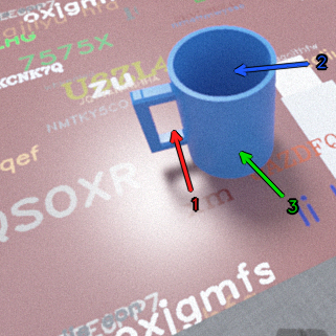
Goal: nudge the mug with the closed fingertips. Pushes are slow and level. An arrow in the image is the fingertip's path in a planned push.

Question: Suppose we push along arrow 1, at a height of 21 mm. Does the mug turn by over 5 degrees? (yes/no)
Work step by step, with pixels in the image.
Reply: The push goes from (190, 190) to (174, 132).
In the image, it goes mostly up.
The center of mass is at (219, 114). Projected to the push's height, it's at (221, 128).
The push's line passes left of the center of mass.
Pushing up, left of the center of mass, turns it clockwise.
Answer: yes
